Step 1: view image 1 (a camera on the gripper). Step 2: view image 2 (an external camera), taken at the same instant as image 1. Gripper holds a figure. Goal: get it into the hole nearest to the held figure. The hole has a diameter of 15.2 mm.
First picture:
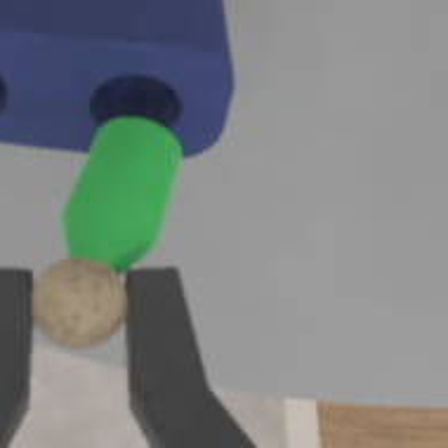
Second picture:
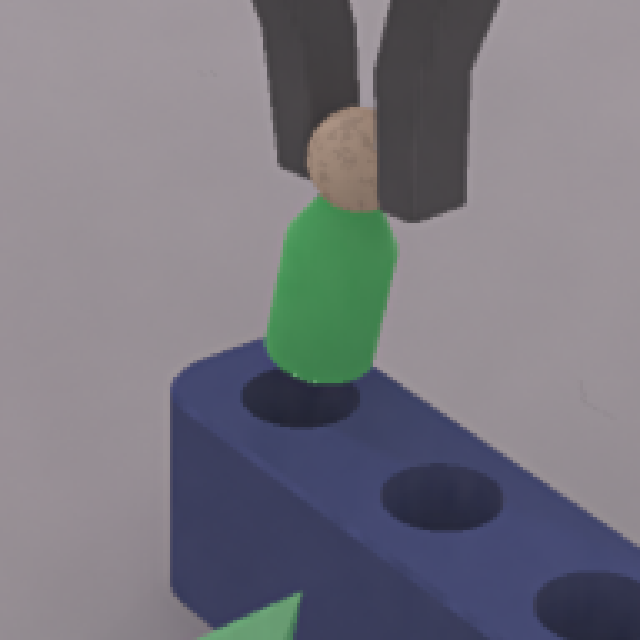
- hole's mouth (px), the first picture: (135, 108)
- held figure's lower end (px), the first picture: (139, 146)
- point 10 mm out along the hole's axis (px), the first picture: (132, 153)
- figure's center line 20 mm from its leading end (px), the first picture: (103, 243)
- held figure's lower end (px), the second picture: (319, 349)
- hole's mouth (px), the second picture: (300, 396)
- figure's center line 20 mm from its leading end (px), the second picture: (345, 227)
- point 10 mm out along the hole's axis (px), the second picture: (302, 328)
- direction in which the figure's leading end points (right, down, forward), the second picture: [-0.19, 0.76, 0.62]
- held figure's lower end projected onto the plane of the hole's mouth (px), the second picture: (318, 384)
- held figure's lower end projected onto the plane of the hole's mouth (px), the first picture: (140, 124)
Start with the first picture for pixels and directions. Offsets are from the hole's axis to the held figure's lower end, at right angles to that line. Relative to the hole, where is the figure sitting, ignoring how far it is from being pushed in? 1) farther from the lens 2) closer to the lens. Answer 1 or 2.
1
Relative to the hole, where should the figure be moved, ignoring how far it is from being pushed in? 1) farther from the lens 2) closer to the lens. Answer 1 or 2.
2
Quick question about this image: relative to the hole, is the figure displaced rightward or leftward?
It's displaced rightward.
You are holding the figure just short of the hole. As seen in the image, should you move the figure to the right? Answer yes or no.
No
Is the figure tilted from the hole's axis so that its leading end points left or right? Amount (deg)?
12° right
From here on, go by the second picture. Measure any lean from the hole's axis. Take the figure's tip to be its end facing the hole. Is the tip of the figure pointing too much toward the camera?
No
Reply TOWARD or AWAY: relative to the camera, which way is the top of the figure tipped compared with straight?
TOWARD
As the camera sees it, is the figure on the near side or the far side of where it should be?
the far side
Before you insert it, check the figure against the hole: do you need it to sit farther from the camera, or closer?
Closer
